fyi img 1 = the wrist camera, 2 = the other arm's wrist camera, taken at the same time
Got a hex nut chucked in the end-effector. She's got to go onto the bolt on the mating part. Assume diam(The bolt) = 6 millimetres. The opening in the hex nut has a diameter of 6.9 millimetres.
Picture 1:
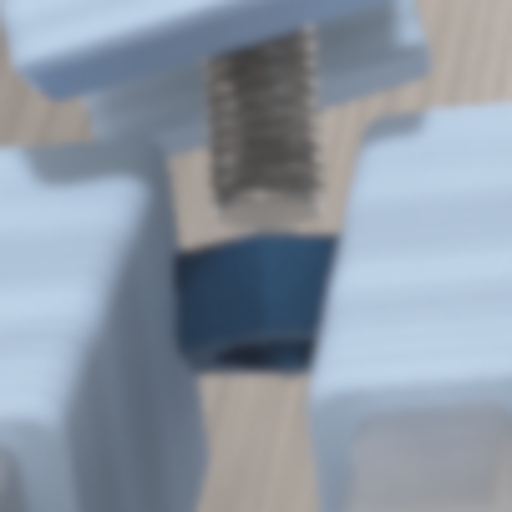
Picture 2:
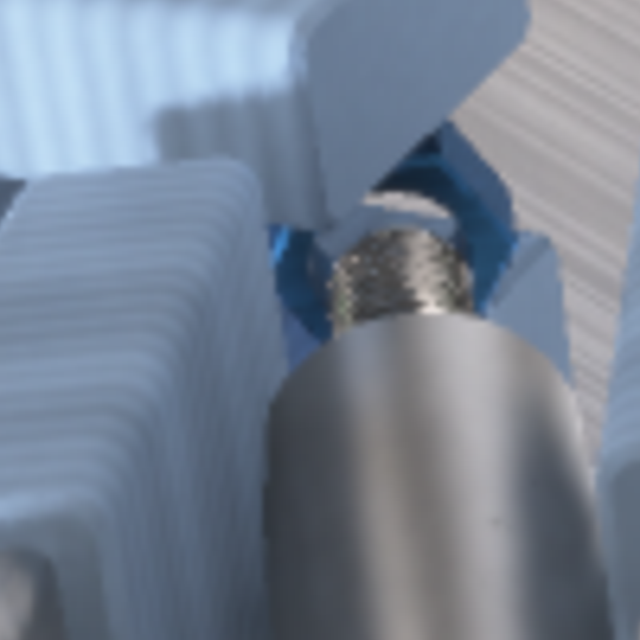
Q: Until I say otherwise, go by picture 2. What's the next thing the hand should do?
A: It's lined up and straight, so push it straight on.
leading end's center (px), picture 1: (276, 255)
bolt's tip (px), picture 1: (268, 214)
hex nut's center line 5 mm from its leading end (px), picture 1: (281, 352)
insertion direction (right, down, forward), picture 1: [-0.07, -0.97, 0.24]
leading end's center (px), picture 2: (390, 264)
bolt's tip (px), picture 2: (399, 283)
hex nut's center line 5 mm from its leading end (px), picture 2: (382, 206)
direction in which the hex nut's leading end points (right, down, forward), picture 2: [0.13, 0.50, -0.86]
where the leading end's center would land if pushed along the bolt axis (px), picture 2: (393, 290)
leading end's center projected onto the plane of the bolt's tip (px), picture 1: (273, 212)
